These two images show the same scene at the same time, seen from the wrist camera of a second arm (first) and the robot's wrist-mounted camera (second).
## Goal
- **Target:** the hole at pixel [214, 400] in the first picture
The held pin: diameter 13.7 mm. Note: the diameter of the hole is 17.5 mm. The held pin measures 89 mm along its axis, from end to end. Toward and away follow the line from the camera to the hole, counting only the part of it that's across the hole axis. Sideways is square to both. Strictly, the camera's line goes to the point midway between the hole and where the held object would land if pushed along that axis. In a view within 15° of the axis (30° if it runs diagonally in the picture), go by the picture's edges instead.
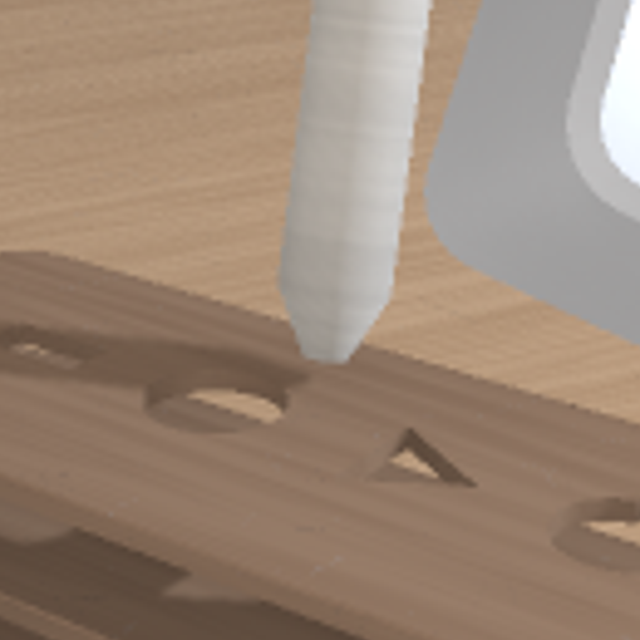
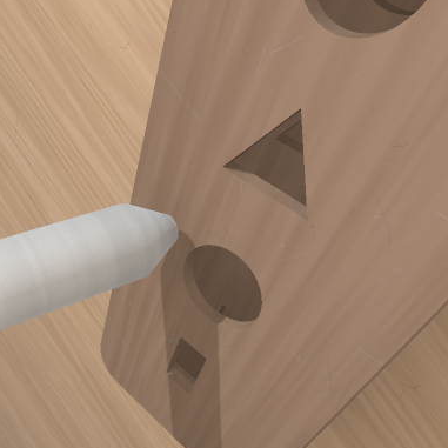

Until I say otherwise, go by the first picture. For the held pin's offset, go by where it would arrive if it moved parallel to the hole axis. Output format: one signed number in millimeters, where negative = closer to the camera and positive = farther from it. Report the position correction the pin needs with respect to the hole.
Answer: -5.8
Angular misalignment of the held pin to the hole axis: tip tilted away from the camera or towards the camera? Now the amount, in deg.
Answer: towards, 12°
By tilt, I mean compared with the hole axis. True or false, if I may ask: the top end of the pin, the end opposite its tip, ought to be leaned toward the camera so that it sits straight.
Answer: True
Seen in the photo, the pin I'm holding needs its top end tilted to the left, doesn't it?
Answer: Yes
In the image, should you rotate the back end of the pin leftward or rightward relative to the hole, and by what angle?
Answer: Leftward, 7°
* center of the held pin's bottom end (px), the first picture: (325, 357)
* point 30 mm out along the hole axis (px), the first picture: (214, 159)
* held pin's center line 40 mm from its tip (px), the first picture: (368, 25)
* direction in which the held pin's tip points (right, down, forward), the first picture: [-0.12, 0.98, 0.13]
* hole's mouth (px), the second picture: (220, 287)
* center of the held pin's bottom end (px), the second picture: (169, 228)
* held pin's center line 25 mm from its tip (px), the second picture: (44, 269)
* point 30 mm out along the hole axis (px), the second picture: (104, 373)
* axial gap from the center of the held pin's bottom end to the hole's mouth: 3.2 mm
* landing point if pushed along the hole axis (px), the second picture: (180, 222)
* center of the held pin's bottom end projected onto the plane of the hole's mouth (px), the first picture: (324, 381)
